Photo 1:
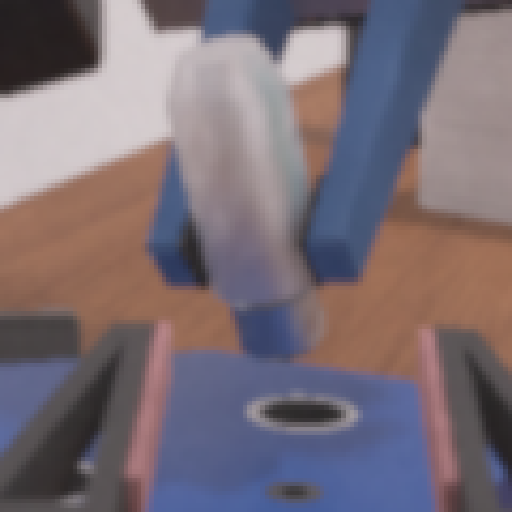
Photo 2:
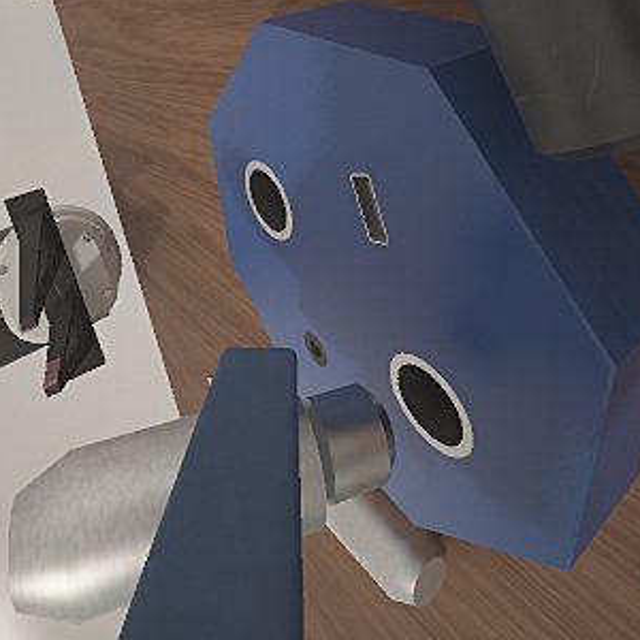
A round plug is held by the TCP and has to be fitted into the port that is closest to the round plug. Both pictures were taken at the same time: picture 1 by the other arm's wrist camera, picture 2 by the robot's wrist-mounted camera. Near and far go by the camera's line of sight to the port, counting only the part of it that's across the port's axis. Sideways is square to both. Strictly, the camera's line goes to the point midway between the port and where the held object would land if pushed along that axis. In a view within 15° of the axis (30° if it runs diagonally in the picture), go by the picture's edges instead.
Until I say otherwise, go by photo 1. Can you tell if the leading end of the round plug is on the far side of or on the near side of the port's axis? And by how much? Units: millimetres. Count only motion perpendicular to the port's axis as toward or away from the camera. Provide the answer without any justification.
far side, 1.0 mm

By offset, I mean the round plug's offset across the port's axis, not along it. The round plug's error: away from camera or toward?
Away from the camera.

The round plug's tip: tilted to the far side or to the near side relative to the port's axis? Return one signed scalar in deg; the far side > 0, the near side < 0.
+12

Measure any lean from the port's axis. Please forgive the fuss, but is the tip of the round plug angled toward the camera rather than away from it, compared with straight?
No

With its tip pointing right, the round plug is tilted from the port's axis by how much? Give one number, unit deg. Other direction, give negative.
+13

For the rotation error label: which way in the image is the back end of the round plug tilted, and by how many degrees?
Left, 13°
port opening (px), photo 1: (302, 413)
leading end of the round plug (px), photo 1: (285, 347)
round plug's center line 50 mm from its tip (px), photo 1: (222, 76)
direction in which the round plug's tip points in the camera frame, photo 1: [0.20, 0.85, 0.48]
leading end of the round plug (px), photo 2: (379, 428)
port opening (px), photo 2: (428, 404)
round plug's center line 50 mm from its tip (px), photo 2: (54, 538)
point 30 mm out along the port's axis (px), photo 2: (296, 517)
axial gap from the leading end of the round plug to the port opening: 11.8 mm
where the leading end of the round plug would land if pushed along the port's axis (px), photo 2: (426, 389)
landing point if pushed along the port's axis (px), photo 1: (284, 410)

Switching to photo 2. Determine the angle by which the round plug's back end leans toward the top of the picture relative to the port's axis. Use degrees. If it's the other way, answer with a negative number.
+17
